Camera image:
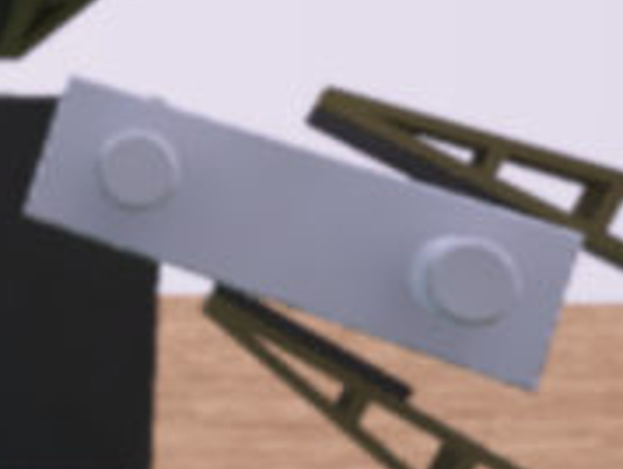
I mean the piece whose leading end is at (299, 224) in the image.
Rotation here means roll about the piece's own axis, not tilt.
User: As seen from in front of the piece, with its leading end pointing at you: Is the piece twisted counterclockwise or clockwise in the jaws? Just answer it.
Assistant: Counterclockwise
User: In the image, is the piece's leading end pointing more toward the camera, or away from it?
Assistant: Toward
